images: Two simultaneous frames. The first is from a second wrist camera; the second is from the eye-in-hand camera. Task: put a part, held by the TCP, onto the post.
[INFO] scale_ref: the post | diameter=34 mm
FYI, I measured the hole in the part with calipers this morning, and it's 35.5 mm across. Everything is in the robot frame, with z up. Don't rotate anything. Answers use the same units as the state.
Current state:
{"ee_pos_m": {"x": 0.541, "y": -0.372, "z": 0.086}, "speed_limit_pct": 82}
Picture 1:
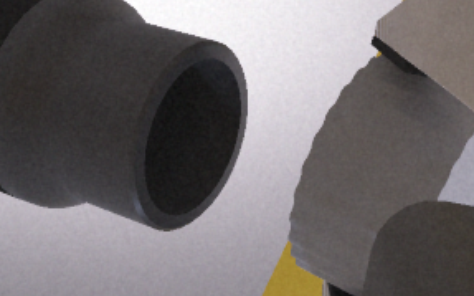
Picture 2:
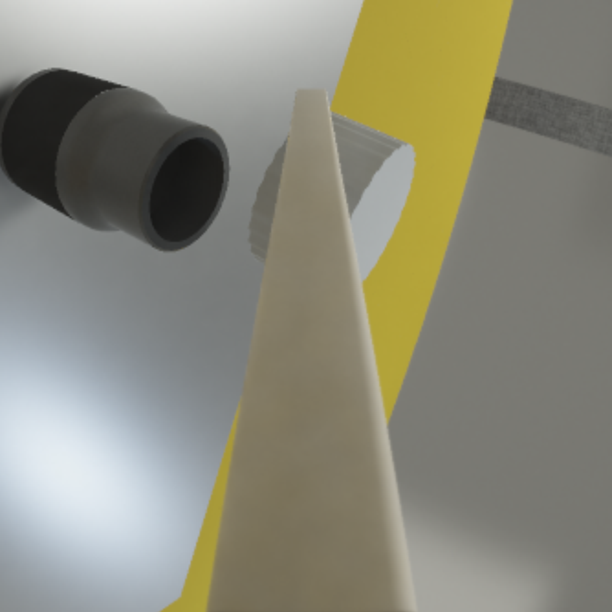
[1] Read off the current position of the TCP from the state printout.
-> {"x": 0.541, "y": -0.372, "z": 0.086}

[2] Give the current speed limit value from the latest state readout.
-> 82%

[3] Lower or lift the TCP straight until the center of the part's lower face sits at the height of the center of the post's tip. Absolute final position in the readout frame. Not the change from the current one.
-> {"x": 0.541, "y": -0.372, "z": 0.062}

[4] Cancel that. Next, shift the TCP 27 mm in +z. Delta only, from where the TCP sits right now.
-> {"x": 0.000, "y": 0.000, "z": 0.027}
